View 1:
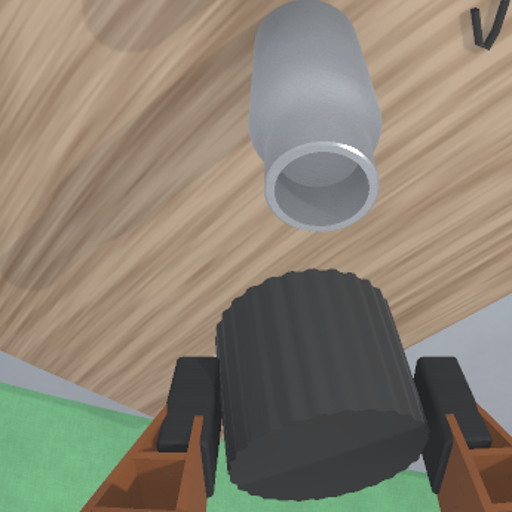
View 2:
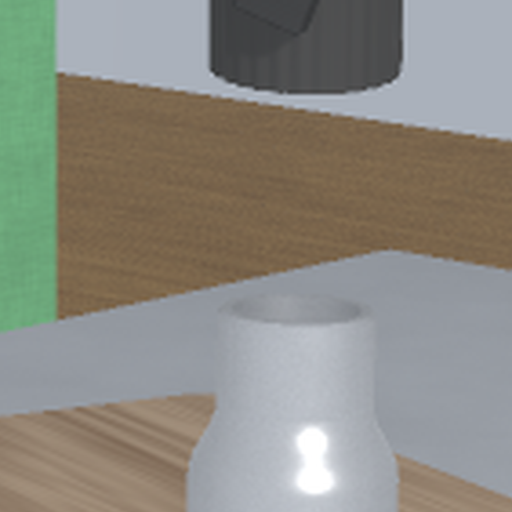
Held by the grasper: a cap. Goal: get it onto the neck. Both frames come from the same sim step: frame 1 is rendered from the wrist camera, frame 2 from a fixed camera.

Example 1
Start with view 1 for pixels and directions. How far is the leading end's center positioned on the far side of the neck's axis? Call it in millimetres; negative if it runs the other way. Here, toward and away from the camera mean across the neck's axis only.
0.2
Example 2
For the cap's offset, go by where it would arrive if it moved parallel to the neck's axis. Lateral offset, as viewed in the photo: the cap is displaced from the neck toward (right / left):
Left
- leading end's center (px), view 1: (303, 331)
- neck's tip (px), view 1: (322, 190)
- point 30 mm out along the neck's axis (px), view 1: (329, 271)
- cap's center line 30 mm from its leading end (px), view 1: (330, 459)
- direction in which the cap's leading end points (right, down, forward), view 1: [-0.14, -0.80, 0.59]
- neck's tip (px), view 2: (297, 309)
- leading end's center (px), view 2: (305, 68)
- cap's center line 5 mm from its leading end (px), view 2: (305, 43)
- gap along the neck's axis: 46.6 mm
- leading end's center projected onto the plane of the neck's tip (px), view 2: (300, 302)
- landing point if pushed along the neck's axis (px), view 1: (297, 193)
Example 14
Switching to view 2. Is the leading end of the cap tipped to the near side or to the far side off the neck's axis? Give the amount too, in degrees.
far side, 8°
